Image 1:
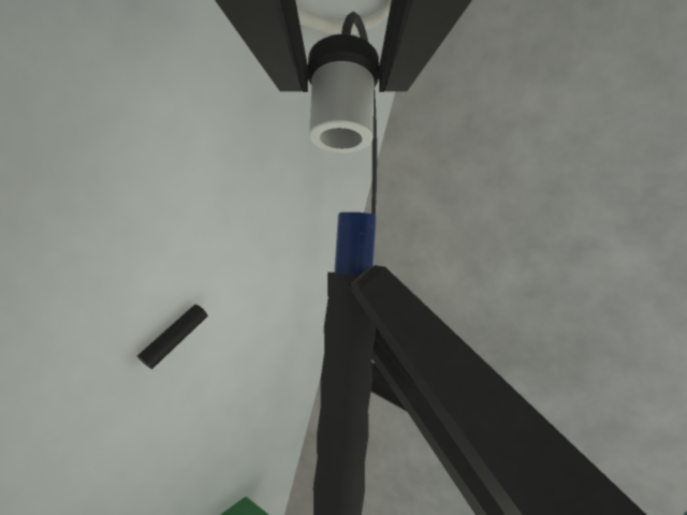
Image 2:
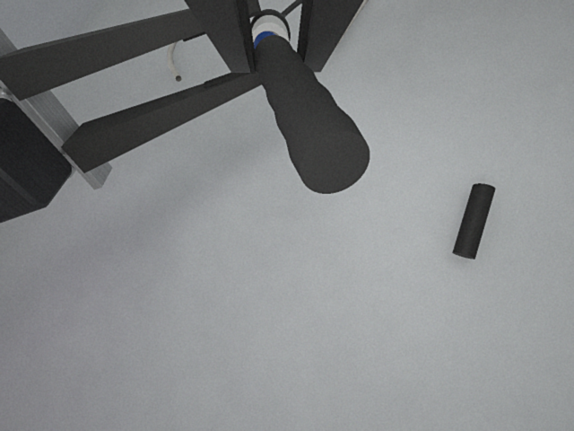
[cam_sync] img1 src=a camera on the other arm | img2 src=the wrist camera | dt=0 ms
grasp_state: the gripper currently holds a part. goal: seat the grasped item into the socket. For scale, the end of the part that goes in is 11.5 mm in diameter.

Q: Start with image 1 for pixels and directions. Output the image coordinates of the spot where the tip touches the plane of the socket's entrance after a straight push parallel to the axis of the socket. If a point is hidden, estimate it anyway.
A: (359, 140)
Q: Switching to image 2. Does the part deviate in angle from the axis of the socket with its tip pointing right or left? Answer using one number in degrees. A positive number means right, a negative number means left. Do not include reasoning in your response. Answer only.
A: -9
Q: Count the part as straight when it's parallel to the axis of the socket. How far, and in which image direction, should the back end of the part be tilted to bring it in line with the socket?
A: 9° to the left
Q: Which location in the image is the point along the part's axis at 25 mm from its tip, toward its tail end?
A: (277, 65)
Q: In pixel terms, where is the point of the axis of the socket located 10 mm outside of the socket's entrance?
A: (269, 52)
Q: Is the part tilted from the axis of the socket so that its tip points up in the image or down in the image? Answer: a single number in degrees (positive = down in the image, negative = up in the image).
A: 0
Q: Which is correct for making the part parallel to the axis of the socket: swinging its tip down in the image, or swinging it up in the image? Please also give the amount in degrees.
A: 0°
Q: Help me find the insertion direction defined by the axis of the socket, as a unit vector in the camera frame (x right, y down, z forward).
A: [-0.04, -0.69, 0.72]
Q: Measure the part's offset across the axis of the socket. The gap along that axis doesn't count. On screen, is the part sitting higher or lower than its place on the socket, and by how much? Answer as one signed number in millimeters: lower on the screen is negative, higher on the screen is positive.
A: +5.6 mm
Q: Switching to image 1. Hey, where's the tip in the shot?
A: (357, 214)
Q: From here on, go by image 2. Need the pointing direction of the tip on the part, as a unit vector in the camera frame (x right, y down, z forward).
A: [-0.20, -0.67, 0.71]
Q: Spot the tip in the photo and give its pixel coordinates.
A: (266, 46)
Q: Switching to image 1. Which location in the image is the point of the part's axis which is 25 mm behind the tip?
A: (351, 298)
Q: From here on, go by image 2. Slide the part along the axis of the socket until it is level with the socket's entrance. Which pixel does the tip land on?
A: (267, 33)
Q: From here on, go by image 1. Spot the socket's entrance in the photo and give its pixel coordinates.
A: (340, 139)
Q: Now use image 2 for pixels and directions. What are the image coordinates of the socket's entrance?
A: (269, 46)
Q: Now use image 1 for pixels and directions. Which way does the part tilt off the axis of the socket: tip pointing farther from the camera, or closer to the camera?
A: closer
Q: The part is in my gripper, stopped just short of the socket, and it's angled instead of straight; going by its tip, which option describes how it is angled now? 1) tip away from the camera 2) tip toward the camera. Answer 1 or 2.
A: 2
